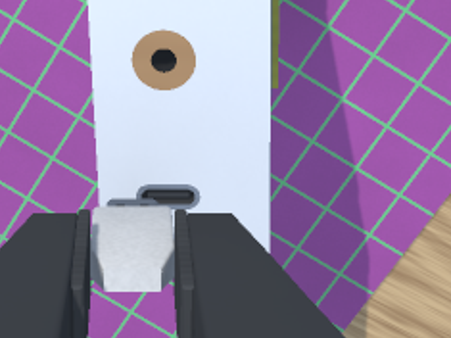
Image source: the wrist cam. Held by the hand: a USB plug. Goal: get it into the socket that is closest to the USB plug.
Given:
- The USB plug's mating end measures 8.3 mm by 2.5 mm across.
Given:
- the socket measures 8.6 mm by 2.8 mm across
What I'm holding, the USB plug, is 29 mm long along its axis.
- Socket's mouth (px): [168, 196]
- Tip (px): [132, 205]
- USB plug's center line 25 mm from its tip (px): [132, 268]
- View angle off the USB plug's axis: 20.4°
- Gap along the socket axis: 2.0 mm
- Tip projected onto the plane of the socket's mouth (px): [133, 199]
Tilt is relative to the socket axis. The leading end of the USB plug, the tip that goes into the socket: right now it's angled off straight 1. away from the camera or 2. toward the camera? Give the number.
1
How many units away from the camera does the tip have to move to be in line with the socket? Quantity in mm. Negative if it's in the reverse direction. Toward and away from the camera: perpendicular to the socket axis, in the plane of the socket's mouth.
-1.4
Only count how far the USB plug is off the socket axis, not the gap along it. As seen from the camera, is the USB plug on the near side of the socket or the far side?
far
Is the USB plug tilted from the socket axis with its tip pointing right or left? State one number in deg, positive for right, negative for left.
-3.6
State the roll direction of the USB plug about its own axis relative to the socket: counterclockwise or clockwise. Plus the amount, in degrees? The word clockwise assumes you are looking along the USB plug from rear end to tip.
Clockwise, 2.0°
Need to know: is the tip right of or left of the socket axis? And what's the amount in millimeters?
Left, 5.4 mm
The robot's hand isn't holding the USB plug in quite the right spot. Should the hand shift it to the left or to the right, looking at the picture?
It should shift it to the right.
